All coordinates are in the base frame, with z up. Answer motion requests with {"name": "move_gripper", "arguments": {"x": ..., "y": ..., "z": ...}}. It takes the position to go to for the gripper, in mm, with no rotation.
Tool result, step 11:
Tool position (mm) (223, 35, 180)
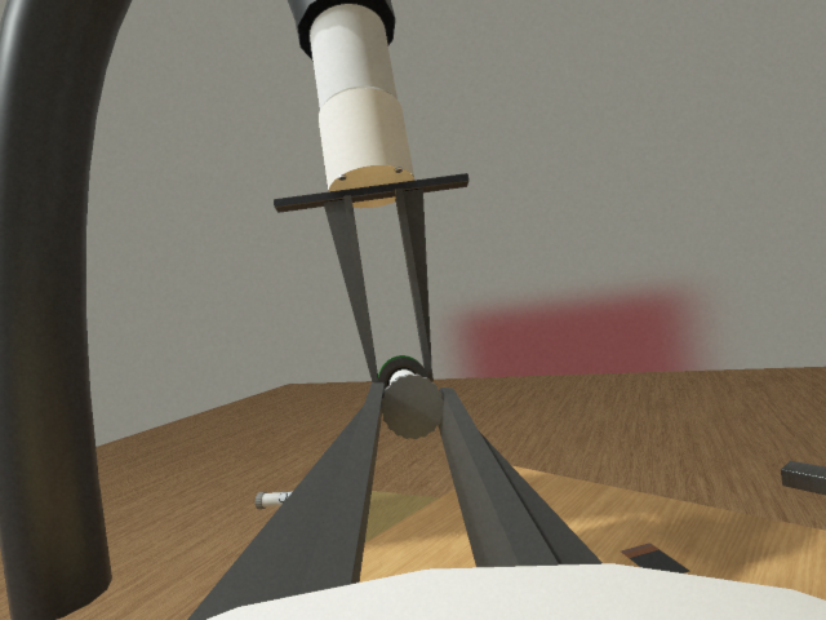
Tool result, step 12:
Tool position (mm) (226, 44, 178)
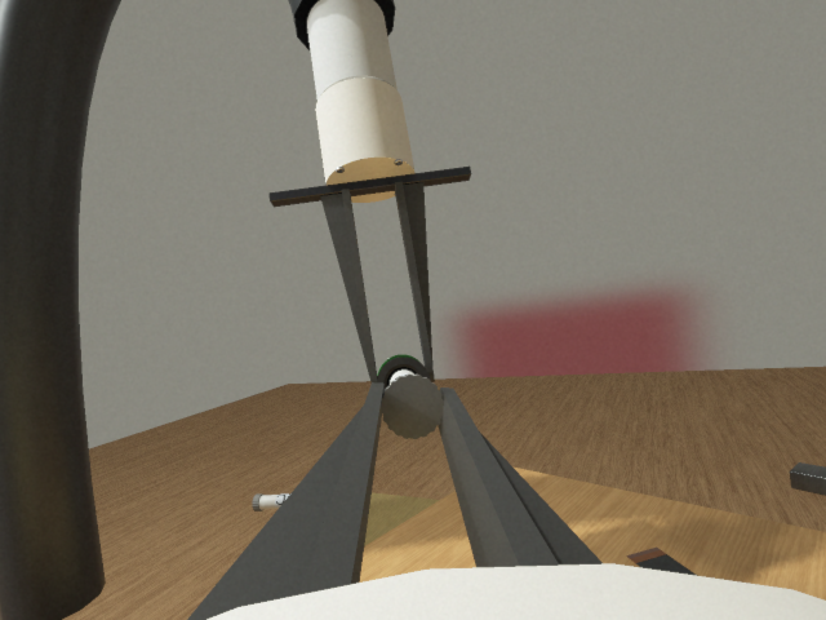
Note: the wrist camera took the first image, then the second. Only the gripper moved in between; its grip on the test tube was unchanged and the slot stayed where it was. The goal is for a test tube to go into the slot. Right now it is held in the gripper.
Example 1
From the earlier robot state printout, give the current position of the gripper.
(226, 44, 178)
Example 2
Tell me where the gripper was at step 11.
(223, 35, 180)
